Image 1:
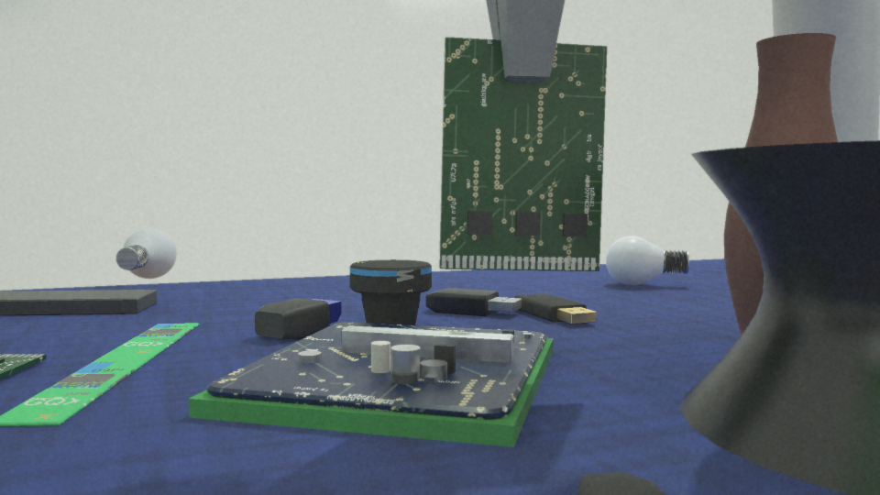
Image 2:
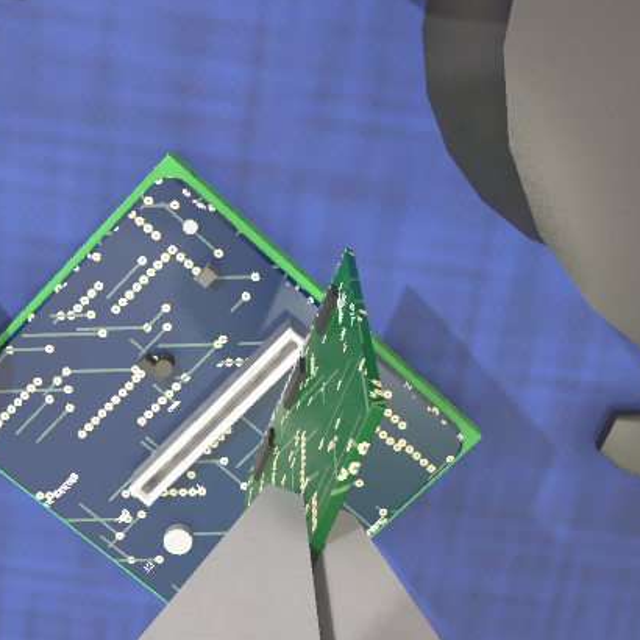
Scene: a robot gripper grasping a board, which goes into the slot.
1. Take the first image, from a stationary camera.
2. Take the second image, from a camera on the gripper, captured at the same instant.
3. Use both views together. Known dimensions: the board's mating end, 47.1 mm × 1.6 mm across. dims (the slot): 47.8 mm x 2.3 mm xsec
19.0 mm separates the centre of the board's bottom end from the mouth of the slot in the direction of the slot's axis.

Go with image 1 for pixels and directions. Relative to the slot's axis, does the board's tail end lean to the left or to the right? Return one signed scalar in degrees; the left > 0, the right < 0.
-1.2

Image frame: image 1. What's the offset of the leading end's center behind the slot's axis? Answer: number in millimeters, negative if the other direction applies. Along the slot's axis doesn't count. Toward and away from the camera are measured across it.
-3.1

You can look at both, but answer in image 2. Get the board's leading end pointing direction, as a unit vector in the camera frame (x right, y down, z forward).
[0.02, -0.19, 0.98]

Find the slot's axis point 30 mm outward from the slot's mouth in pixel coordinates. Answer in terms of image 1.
(426, 231)

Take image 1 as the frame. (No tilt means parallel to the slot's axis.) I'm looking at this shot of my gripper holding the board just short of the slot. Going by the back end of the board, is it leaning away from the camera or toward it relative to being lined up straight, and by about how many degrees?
Away from the camera, 2.3°

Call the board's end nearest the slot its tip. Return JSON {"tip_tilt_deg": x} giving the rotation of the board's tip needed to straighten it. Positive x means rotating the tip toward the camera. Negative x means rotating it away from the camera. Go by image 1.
{"tip_tilt_deg": -2.3}

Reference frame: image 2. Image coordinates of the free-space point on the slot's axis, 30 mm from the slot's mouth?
(203, 502)

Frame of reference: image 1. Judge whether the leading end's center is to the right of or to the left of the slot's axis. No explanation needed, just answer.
Right

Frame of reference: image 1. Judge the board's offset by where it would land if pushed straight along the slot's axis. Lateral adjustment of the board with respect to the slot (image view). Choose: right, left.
Left

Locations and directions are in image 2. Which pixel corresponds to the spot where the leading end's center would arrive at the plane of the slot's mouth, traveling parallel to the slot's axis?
(298, 324)

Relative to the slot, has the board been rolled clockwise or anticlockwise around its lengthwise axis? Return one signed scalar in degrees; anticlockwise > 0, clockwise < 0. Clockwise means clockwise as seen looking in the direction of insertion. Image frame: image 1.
21.3

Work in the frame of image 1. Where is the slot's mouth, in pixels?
(426, 331)

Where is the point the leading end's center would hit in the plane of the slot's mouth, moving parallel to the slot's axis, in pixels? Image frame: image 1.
(519, 334)

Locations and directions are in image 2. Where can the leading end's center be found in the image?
(299, 363)

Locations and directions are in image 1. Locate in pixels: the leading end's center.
(520, 270)

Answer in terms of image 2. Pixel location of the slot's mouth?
(217, 420)

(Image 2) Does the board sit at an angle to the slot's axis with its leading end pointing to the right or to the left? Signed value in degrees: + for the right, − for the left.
1.5

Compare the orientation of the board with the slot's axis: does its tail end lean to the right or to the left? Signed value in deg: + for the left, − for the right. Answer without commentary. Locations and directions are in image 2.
1.5
